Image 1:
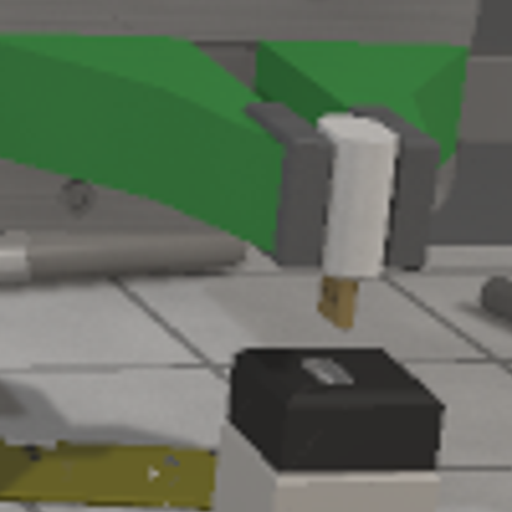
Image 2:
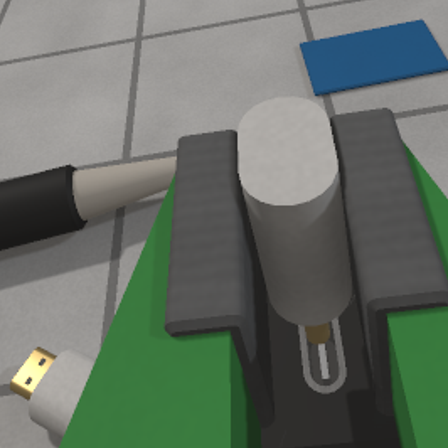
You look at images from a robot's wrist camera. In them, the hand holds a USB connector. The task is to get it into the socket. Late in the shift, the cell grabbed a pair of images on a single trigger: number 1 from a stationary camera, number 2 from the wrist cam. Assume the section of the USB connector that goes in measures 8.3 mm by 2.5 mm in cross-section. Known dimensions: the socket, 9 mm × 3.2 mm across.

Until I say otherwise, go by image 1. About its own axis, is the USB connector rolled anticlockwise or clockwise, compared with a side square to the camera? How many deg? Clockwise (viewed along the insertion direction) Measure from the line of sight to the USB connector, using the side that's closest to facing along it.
Unclear from this view: probably between 6° clockwise and 31° anticlockwise. I'd look again from closer, or from another side.
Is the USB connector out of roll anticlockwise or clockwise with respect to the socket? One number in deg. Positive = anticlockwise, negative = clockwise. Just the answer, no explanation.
0
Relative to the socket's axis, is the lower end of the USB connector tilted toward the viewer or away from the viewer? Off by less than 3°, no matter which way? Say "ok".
ok
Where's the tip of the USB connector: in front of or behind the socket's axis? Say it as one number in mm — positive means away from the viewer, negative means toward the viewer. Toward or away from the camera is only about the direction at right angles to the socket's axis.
-0.2
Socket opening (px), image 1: [328, 372]
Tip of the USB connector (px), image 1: [335, 320]
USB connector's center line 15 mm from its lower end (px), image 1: [348, 204]
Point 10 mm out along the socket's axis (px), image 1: [336, 296]
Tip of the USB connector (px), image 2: [314, 308]
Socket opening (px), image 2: [321, 344]
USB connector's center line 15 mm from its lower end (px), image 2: [298, 217]
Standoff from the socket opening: 7.0 mm
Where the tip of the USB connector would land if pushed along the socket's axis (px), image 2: [320, 342]
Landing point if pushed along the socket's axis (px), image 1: [328, 372]
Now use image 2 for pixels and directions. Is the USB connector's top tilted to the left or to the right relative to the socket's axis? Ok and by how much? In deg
0°
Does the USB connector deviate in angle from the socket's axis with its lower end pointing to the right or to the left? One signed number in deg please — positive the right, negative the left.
0
